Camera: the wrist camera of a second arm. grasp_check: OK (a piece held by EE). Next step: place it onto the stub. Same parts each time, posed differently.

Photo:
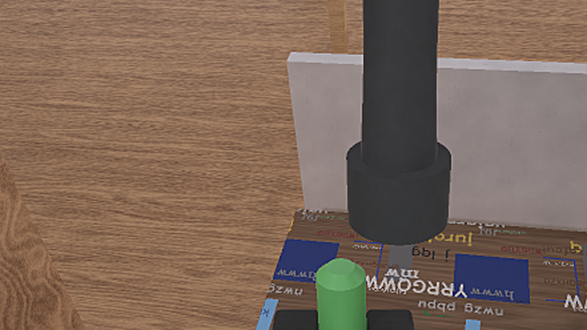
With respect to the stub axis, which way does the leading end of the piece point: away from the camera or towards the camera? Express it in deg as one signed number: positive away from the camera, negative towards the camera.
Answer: 0
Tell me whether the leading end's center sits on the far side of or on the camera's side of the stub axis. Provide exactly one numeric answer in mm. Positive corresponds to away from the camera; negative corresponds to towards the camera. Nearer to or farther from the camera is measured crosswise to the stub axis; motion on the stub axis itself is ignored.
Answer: 2
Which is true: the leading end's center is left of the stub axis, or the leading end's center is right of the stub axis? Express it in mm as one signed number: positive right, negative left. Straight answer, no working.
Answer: 10
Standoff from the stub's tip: 9 mm

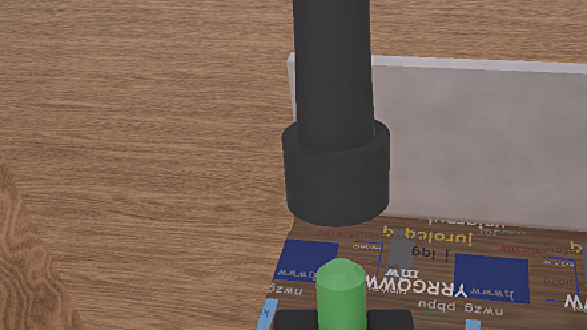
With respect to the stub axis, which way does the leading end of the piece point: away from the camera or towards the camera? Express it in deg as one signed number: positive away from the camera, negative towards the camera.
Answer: 0
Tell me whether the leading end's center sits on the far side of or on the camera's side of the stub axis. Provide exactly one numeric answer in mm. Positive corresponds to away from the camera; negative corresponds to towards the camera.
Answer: 0
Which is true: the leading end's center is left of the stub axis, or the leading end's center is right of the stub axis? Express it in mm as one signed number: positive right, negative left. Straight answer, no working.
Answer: 0
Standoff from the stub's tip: 14 mm

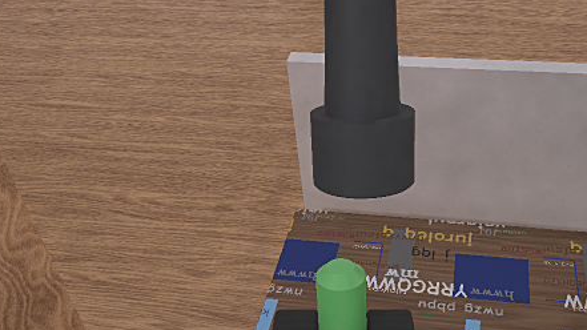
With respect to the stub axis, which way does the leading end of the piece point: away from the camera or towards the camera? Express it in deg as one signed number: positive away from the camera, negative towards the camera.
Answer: -9
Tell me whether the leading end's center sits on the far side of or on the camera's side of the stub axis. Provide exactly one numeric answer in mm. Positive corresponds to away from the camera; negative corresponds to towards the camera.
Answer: 3
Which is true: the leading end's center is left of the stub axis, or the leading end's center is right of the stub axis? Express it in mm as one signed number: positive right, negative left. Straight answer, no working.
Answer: 4
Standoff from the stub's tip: 15 mm

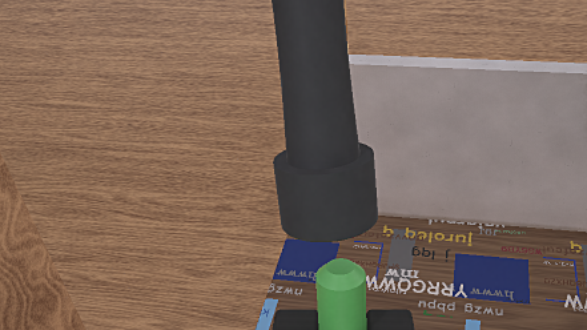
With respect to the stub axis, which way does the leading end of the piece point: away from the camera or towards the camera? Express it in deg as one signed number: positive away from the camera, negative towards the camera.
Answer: -6
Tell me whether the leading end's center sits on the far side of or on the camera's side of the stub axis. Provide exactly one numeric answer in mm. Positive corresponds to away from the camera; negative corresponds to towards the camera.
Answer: 4
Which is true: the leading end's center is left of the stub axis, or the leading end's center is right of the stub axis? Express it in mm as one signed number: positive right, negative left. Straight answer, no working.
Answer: -2
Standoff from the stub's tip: 7 mm

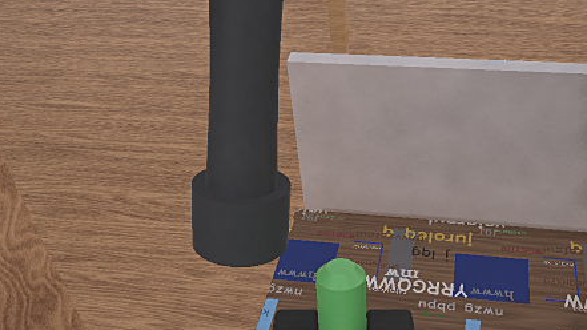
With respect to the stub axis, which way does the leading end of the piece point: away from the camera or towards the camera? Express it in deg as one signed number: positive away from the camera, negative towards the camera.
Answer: -3
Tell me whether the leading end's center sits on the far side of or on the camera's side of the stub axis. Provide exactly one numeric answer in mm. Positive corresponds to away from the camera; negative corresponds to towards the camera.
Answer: 7
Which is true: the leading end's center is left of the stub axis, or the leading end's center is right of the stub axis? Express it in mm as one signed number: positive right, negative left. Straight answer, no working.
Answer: -18
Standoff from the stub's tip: 2 mm
